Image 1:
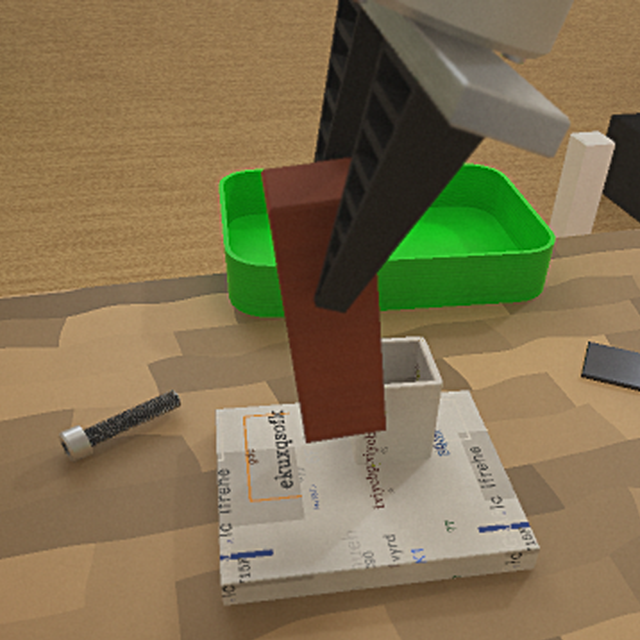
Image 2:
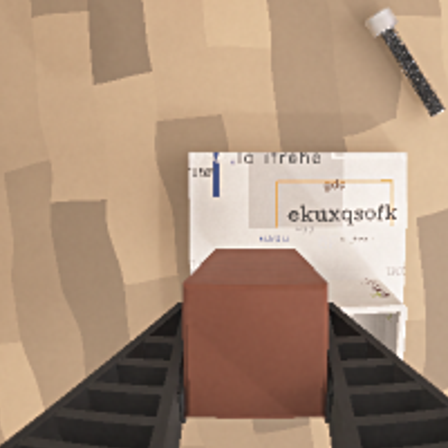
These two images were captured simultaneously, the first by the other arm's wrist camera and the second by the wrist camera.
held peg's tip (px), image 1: (340, 412)
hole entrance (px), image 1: (393, 361)
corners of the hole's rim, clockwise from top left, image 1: (354, 344), (418, 340), (434, 379), (366, 384)
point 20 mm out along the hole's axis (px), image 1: (397, 313)
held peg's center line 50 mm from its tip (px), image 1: (323, 266)
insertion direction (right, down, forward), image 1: [-0.05, 0.75, 0.66]
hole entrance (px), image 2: (362, 347)
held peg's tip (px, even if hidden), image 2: (255, 287)
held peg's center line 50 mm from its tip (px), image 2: (255, 324)
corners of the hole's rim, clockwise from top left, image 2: (328, 315), (399, 312), (394, 376), (325, 381)
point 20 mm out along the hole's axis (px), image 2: (375, 371)
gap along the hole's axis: 8.7 mm
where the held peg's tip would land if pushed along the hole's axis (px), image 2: (255, 280)
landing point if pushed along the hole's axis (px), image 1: (339, 434)
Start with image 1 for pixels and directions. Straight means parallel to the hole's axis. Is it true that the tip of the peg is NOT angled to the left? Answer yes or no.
yes
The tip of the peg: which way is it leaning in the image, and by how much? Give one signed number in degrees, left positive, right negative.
-6.2°
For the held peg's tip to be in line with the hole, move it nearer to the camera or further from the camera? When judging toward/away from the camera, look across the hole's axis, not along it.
further
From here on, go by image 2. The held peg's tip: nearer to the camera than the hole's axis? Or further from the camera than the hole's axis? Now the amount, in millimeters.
nearer, 34.5 mm
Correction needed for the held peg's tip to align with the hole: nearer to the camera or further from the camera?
further
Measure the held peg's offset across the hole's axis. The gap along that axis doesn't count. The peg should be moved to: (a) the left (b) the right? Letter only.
b
